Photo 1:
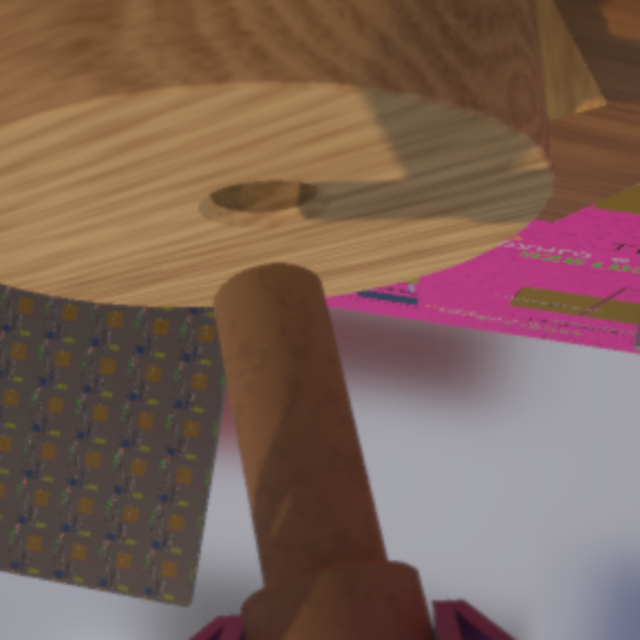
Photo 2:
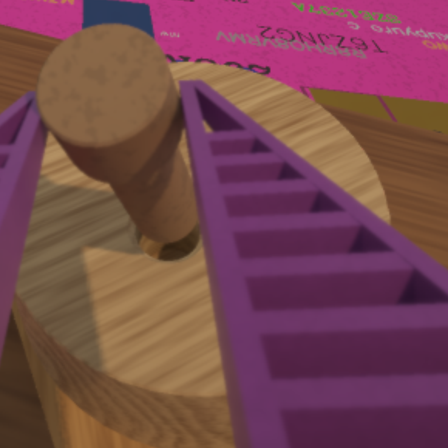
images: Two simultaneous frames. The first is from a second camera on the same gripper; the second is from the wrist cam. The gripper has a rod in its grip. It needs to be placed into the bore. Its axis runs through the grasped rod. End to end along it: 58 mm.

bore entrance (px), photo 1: (265, 205)
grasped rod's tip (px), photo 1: (267, 292)
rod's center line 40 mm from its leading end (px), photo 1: (324, 566)
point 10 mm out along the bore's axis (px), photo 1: (270, 271)
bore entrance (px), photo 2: (167, 226)
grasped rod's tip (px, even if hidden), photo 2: (165, 208)
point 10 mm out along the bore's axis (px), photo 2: (165, 199)
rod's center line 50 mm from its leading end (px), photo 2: (112, 104)
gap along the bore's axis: 14.6 mm
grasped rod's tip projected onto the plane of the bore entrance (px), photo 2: (168, 247)
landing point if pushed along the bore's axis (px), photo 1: (260, 191)
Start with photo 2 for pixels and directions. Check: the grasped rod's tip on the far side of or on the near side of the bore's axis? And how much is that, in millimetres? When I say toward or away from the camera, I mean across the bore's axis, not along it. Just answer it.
near side, 5.8 mm
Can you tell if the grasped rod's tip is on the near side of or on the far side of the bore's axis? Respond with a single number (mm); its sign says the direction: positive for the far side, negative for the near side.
-5.8
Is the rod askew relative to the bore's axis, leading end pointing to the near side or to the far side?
far side
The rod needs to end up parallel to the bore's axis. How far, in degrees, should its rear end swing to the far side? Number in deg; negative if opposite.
+17
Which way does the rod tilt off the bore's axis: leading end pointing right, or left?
right
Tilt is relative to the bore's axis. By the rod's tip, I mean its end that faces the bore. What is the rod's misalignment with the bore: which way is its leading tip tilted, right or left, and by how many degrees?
Right, 8 degrees
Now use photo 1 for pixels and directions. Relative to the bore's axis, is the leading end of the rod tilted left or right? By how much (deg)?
left, 7°
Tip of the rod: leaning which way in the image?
Left
